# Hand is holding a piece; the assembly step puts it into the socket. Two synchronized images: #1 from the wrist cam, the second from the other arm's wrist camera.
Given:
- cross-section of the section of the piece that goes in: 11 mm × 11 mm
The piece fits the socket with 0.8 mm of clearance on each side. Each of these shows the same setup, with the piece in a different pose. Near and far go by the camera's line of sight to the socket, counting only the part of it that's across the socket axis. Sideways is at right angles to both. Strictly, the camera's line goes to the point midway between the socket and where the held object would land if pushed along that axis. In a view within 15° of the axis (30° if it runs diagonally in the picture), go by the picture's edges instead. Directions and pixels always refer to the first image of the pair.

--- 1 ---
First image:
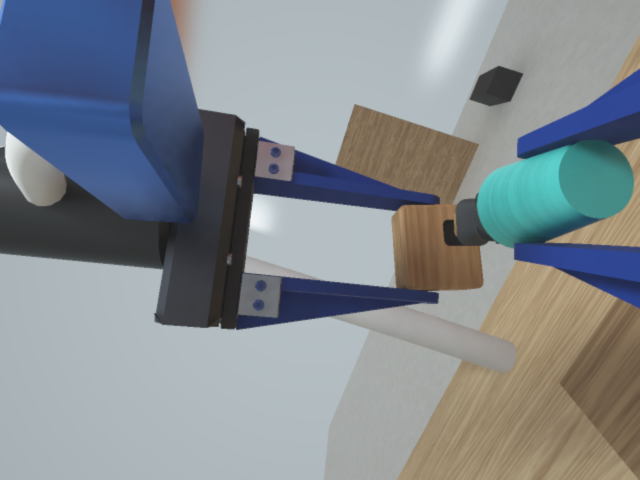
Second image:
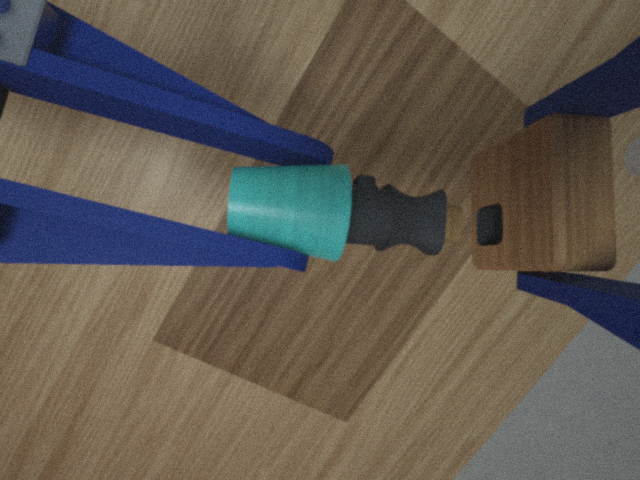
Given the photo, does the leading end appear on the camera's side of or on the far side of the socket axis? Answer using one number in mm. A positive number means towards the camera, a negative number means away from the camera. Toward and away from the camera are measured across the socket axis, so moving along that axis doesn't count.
1.7

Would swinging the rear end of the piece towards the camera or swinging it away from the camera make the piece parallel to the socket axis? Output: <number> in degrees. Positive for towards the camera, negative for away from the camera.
-2.3
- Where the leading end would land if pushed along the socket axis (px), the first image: (452, 231)
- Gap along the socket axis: 13.7 mm

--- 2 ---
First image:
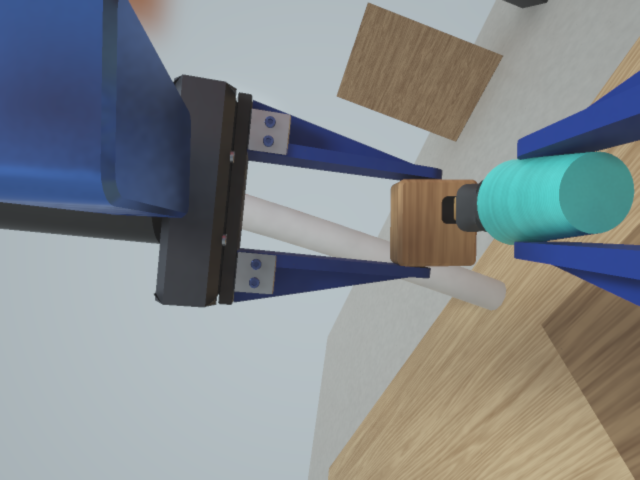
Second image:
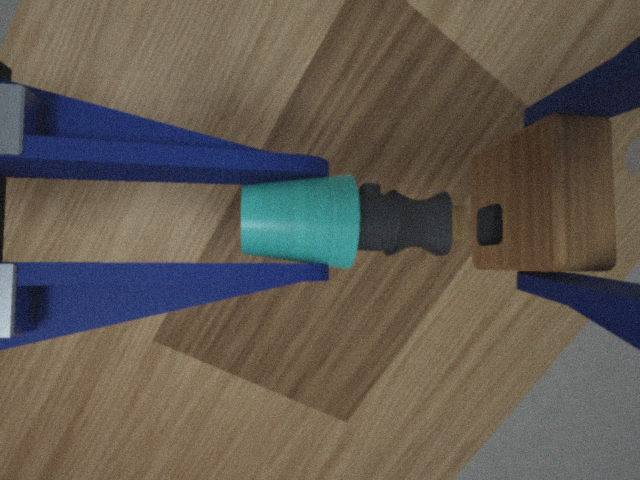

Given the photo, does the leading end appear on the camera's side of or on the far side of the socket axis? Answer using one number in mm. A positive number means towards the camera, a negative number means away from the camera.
0.0

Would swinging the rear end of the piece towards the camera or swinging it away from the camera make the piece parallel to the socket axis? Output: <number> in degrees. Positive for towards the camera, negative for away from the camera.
0.0
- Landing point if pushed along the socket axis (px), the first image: (455, 210)
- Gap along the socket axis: 10.6 mm
